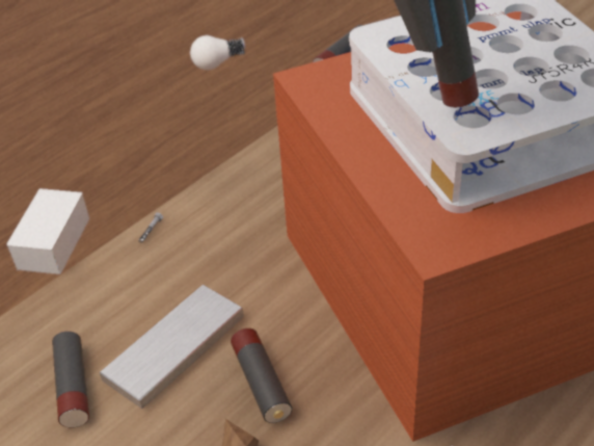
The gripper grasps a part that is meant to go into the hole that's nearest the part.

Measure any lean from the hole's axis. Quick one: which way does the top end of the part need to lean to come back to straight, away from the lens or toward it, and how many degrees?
Toward the lens, 2.6°

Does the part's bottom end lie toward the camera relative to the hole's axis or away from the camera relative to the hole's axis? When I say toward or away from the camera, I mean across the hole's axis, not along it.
Away

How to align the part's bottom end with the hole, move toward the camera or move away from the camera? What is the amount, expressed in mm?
Toward, 1.6 mm

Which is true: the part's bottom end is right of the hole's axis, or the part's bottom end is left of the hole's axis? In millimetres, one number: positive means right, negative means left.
-5.1

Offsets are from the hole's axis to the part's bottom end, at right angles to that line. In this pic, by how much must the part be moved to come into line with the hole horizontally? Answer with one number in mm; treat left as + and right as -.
-5.1 mm

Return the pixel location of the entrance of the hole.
(472, 116)

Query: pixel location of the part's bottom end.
(460, 98)

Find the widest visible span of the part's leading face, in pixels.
38 px

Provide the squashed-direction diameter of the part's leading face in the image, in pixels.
19 px

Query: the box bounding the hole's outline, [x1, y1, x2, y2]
[453, 105, 491, 128]

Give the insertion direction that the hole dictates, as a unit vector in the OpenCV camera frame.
[0.05, 0.68, 0.73]

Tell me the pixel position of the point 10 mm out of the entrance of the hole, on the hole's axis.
(474, 95)

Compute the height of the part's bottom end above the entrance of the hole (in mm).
7.1 mm

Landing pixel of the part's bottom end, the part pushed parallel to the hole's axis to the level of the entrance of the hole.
(459, 113)
